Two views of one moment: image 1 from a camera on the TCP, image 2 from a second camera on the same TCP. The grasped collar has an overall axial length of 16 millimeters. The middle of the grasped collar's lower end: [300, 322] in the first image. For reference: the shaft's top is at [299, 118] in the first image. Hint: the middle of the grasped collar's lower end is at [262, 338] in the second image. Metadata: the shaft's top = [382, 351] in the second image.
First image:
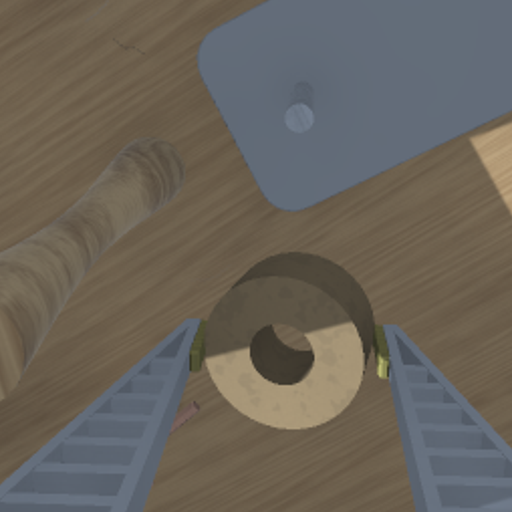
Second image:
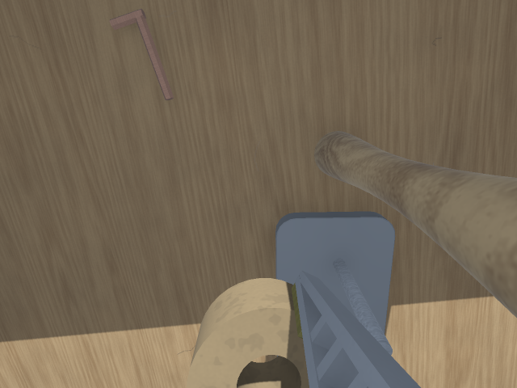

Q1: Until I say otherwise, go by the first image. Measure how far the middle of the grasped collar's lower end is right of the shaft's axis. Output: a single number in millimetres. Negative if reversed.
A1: 3.2
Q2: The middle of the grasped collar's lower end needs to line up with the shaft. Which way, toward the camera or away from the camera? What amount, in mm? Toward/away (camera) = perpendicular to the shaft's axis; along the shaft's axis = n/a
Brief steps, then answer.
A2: The first image: leading end at [300, 322], shaft at [299, 118]
The second image: leading end at [262, 338], shaft at [382, 351]
Let g be the gap along the axis, d the offset away from the first image's camera, and s the offset to the right in the first image
s ≈ 3.2 mm
In the first image it looks 43.1 mm out along the axis: 0.13 g + 0.99 d - 0.08 s = 43.1
In the second image it looks -12.1 mm out along the axis: 0.74 g - 0.56 d + 0.38 s = -12.1
Solving: g = 13.8 mm, d = 42.0 mm
Final answer: toward, 42.0 mm
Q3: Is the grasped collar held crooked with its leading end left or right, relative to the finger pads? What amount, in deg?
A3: right, 12 degrees
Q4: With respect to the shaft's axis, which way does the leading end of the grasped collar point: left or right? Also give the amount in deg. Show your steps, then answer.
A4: Leading end at [300, 322]
10 mm back along its center line: [289, 341]
If it were straight, that would be at [299, 343]
The difference has a component of 10.6 px left
At about 4.96 px/mm, that's 10.6 / 4.96 = 2.1 mm
Its tail end leans asin(2.1 / 10) = 12° that way, so its leading end points right
Final answer: right, 12 degrees
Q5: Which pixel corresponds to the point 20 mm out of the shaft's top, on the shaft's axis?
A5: [297, 132]
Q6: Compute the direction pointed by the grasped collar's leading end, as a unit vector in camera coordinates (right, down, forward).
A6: [0.24, -0.25, 0.94]
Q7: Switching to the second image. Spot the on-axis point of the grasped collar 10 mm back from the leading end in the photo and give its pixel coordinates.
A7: [266, 365]
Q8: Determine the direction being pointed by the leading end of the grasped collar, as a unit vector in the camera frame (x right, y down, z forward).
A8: [-0.11, -0.08, 0.99]
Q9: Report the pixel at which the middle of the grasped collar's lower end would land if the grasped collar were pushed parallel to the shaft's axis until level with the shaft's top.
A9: [263, 303]
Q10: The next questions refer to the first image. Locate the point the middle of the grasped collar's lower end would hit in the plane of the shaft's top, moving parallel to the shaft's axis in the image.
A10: [301, 297]
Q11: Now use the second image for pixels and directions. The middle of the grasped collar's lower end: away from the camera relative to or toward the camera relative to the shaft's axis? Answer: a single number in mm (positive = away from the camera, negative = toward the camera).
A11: -27.2
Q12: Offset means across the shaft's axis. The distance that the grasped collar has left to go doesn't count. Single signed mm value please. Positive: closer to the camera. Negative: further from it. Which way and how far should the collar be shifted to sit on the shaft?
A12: -27.2
